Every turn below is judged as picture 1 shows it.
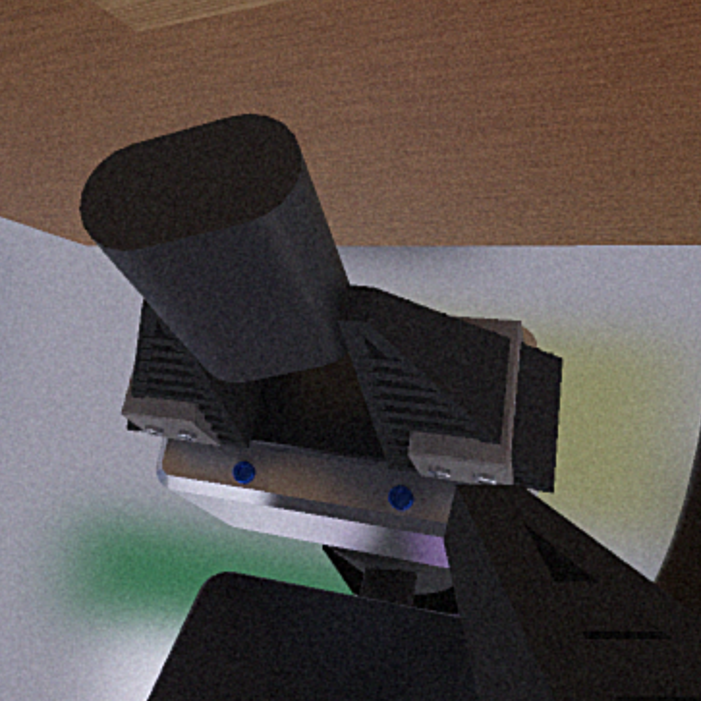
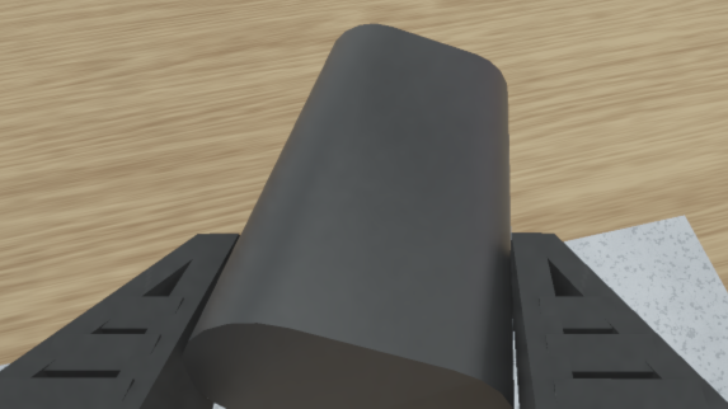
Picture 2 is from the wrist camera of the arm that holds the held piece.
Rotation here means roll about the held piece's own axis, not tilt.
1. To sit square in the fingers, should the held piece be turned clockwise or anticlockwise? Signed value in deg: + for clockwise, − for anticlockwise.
19
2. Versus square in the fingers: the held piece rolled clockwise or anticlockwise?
Anticlockwise
